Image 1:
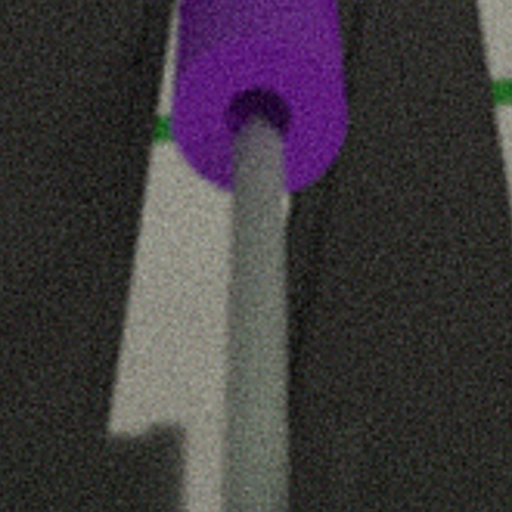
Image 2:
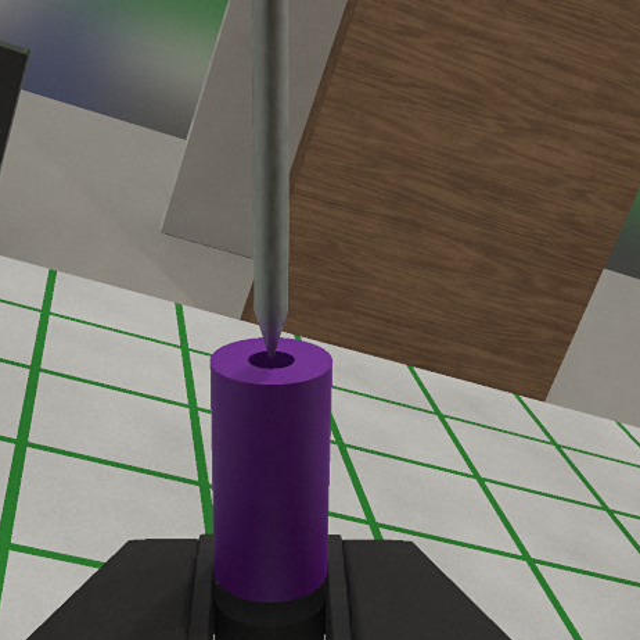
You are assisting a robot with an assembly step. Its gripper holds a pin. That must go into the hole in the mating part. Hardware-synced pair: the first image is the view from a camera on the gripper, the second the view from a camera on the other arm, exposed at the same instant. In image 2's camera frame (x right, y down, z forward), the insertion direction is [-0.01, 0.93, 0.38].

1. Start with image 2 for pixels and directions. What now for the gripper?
It's lined up and straight, so slide it straight in.
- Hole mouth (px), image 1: (258, 118)
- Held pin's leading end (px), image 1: (258, 120)
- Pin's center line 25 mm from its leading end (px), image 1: (254, 474)
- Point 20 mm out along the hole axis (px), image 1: (261, 383)
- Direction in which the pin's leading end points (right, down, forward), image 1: [-0.03, -0.37, 0.93]
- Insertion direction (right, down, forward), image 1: [-0.03, -0.37, 0.93]
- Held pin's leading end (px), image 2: (271, 357)
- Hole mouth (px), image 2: (271, 359)
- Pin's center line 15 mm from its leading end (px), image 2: (270, 75)
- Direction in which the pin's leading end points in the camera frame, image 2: [0.00, 0.93, 0.38]
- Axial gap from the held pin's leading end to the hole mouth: 0 mm
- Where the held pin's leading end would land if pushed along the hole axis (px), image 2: (271, 359)
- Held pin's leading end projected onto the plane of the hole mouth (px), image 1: (258, 118)

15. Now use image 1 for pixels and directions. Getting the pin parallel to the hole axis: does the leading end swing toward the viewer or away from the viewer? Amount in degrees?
0°
